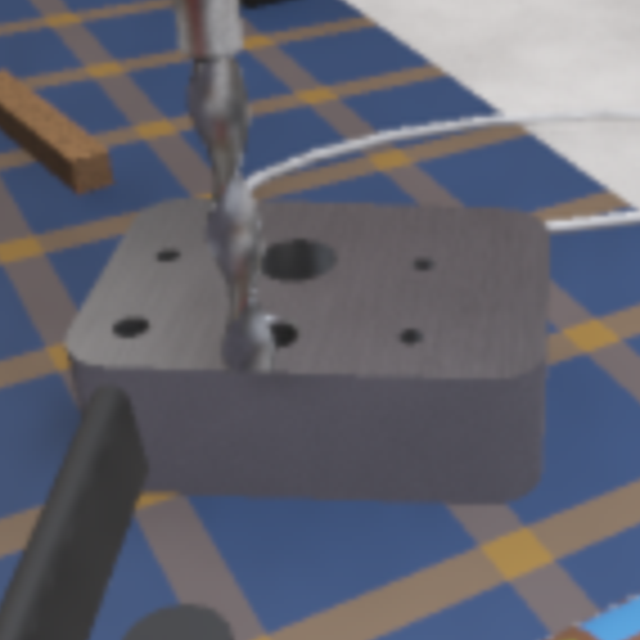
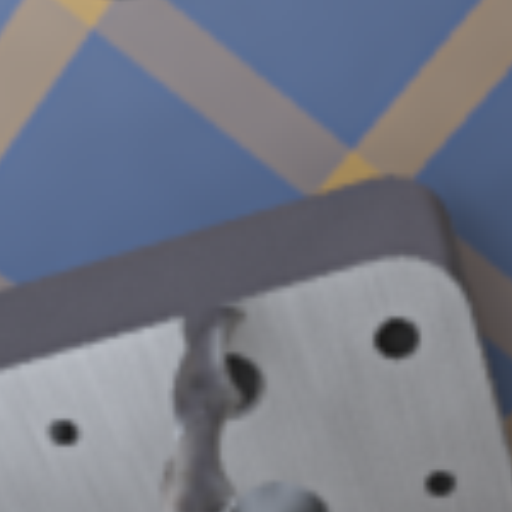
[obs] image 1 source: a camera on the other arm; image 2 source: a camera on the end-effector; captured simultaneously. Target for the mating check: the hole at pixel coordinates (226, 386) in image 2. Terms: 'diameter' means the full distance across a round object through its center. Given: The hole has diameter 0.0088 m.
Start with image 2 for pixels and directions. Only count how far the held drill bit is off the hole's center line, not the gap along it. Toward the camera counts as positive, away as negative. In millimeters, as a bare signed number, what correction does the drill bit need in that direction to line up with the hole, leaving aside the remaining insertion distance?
-9.7
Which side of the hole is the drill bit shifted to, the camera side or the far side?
The camera side, 9.7 mm.
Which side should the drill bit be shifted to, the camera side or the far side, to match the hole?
The far side, 9.7 mm.
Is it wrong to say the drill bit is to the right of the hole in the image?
Yes
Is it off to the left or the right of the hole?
left
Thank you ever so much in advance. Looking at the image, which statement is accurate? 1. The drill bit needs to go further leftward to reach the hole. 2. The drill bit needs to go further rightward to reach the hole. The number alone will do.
2
